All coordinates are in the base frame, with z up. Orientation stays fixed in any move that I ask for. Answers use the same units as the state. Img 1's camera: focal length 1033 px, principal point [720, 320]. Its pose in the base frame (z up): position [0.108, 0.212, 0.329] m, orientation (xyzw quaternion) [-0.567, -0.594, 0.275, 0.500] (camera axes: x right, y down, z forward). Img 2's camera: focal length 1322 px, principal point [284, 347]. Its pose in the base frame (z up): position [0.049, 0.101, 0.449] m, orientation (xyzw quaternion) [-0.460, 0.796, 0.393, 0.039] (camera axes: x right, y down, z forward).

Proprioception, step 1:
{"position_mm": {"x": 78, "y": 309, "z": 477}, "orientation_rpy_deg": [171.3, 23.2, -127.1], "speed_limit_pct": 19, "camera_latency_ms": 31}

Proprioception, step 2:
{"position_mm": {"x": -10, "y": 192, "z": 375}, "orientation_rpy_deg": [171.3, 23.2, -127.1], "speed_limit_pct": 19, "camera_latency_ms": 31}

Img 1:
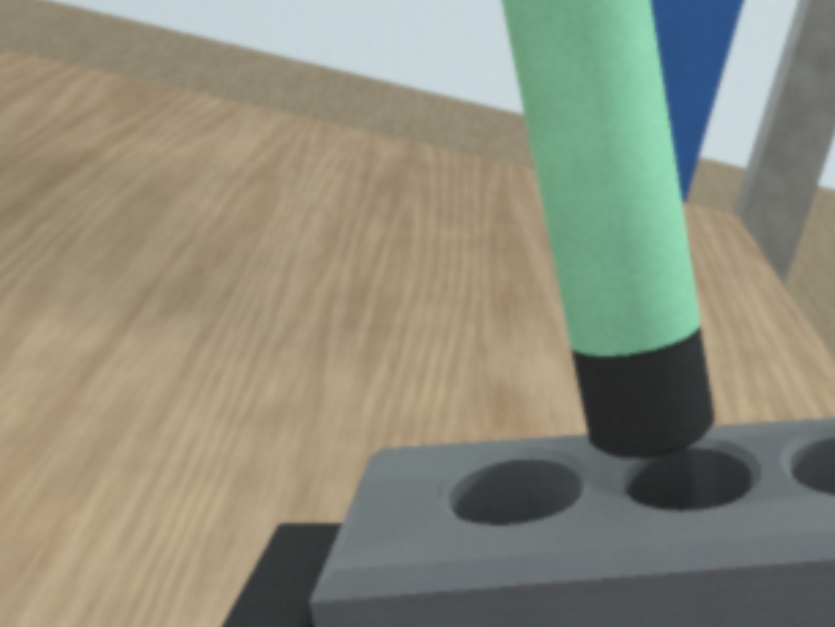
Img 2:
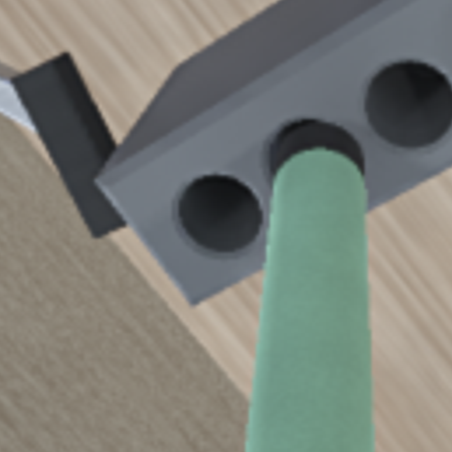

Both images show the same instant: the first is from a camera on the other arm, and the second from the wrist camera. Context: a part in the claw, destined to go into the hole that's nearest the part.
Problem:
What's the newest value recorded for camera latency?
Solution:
31 ms

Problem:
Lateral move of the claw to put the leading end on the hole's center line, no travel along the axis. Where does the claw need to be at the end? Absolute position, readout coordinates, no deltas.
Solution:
{"x": -11, "y": 196, "z": 376}

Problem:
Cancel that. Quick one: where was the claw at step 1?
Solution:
{"x": 78, "y": 309, "z": 477}
